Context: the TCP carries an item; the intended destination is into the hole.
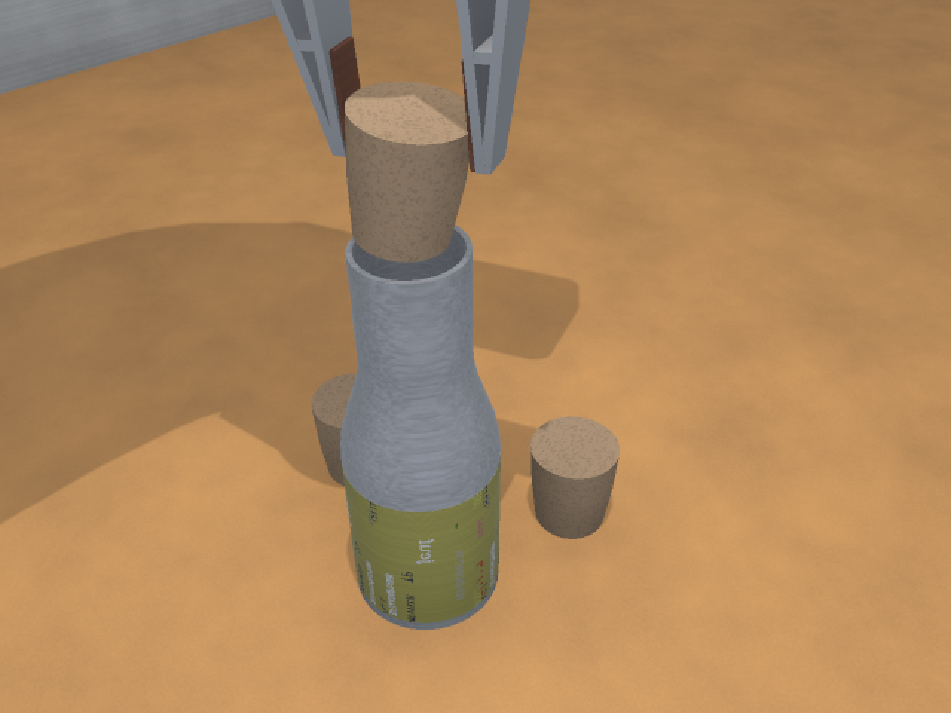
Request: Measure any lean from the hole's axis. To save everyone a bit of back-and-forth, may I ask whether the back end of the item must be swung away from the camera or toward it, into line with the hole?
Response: Away
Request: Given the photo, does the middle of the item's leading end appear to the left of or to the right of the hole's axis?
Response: Left
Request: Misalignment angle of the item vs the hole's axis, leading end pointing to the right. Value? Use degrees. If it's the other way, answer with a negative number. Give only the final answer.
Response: -7
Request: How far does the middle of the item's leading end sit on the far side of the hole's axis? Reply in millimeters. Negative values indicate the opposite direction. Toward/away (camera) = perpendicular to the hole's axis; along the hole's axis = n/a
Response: -3
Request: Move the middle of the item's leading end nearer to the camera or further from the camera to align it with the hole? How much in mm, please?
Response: Further, 3 mm
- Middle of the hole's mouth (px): (409, 248)
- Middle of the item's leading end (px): (401, 233)
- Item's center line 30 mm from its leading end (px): (410, 128)
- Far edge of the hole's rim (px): (407, 219)
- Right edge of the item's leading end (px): (450, 235)
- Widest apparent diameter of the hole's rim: 115 px
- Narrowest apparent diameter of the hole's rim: 61 px
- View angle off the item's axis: 56°
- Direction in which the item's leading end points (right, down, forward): [-0.10, 0.75, 0.65]
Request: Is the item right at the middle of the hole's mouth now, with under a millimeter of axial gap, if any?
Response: No
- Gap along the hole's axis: 7 mm
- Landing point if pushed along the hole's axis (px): (403, 255)
